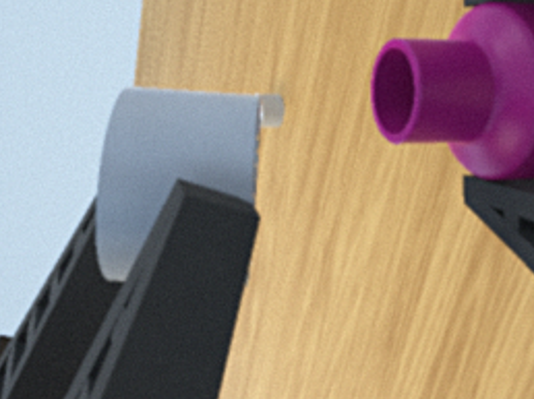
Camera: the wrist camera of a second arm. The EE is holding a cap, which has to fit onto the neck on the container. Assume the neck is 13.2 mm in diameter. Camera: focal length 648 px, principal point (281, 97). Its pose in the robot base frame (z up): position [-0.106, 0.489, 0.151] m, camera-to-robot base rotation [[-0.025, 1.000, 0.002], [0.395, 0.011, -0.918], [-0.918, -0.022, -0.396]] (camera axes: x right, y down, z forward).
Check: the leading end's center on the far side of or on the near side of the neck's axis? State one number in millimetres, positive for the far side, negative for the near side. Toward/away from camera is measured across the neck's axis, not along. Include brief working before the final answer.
Leading end at (255, 189), neck at (392, 91)
Gap along the axis ≈ 19.6 mm
Pushed straight on, it lands at (423, 181)
Its miss has a component of 27.4 px to the near side
Scale that way ≈ 4.15 px/mm
Offset = 27.4 / 4.15 = 6.6 mm
=> -6.6
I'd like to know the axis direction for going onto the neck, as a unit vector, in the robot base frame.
[-0.03, 0.09, -1.00]
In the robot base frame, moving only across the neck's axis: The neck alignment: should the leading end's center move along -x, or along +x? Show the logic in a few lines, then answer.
Move toward the bottom of the picture ≈ -10.8 mm, along [1.00, 0.08, -0.02]
Move to the far side ≈ 6.6 mm, along [0.07, -0.99, -0.10]
x: -10.8 × 1.0 + 6.6 × 0.07 = -10.3 mm
=> -x
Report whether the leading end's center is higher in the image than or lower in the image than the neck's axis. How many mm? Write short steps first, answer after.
Leading end at (255, 189), neck at (392, 91)
Gap along the axis ≈ 19.6 mm
Pushed straight on, it lands at (423, 181)
Its miss has a component of 91.3 px toward the bottom of the picture
Scale that way ≈ 8.47 px/mm
Offset = 91.3 / 8.47 = 10.8 mm
=> 10.8 mm lower
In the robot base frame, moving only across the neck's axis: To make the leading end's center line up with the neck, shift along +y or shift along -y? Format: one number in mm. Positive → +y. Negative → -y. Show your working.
Move toward the bottom of the picture ≈ -10.8 mm, along [1.00, 0.08, -0.02]
Move to the far side ≈ 6.6 mm, along [0.07, -0.99, -0.10]
y: -10.8 × 0.08 + 6.6 × -0.99 = -7.4 mm
=> -7.4
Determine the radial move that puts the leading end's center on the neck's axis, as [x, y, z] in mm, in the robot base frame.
[-10.3, -7.4, -0.4]
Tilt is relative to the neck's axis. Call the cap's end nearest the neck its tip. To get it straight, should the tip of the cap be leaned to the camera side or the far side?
Lean it 17° to the far side.
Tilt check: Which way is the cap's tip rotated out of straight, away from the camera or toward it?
The tip is rotated 17° toward the camera.
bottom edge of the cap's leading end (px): (249, 285)
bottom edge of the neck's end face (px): (394, 144)
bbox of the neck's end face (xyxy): [369, 37, 419, 144]
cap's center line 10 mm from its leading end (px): (158, 183)
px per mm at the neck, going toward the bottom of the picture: 8.1
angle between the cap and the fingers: 71 degrees
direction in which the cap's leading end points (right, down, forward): [1.00, 0.07, 0.02]
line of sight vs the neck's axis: 62 degrees
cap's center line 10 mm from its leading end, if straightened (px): (158, 194)
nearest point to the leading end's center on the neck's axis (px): (238, 90)
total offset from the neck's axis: 12.6 mm
